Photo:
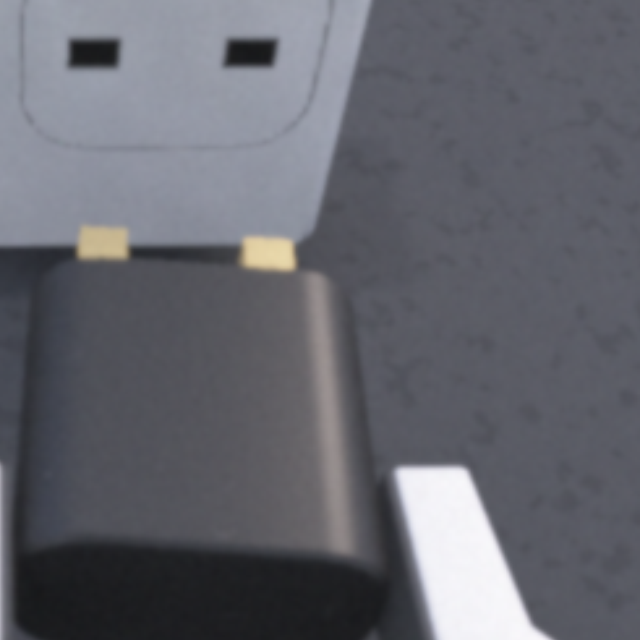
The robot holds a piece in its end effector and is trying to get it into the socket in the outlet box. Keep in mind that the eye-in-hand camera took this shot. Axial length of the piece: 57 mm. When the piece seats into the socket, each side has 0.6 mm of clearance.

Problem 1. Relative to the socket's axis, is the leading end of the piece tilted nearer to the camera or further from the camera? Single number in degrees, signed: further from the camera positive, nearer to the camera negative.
0.0
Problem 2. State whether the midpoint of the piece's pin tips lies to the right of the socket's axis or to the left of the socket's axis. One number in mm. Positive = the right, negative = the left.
-2.0
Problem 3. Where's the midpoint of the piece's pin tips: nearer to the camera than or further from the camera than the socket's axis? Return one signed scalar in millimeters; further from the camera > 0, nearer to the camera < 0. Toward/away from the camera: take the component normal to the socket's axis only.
+12.5
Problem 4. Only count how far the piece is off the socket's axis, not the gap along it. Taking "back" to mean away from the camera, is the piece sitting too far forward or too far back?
too far back
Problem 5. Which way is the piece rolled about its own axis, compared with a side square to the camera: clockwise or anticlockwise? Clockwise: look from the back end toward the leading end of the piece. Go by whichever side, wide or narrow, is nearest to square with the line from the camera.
clockwise
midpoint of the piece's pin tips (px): (183, 241)
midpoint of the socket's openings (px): (172, 53)
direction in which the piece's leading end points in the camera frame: [0.08, -0.78, 0.62]
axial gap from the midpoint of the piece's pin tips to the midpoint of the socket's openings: 24.8 mm
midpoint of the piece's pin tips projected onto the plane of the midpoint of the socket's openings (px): (168, 125)
